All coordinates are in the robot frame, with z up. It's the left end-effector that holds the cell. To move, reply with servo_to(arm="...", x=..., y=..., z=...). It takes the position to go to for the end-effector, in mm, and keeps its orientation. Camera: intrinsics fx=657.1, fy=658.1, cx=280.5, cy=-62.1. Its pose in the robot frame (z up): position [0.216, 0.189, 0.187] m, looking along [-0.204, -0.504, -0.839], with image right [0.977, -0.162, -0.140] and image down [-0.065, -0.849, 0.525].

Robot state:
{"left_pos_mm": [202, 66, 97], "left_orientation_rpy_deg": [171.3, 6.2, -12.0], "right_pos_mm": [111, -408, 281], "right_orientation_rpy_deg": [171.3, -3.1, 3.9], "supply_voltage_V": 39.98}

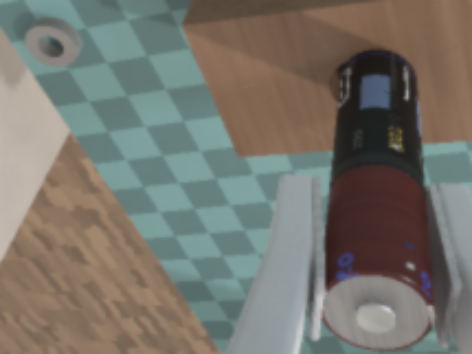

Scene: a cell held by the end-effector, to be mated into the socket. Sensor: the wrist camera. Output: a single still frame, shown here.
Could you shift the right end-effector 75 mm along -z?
servo_to(arm="right", x=111, y=-408, z=206)
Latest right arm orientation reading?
[171.3, -3.1, 3.9]
